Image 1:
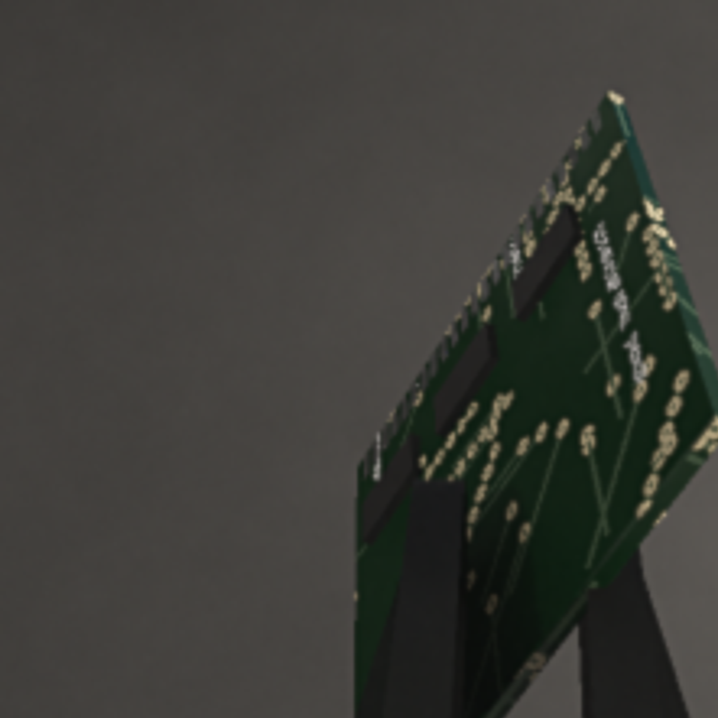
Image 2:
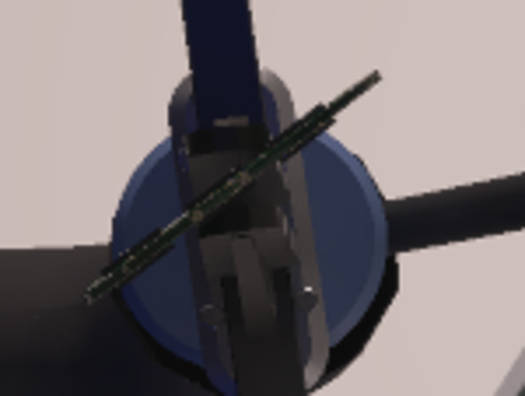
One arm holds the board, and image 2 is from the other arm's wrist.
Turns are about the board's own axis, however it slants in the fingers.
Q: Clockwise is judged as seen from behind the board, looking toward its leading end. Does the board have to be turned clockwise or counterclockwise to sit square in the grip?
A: counterclockwise
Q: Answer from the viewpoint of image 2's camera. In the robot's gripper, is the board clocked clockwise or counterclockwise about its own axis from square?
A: counterclockwise
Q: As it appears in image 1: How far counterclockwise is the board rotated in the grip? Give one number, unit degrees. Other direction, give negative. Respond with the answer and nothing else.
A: -31
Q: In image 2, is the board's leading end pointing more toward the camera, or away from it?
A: toward
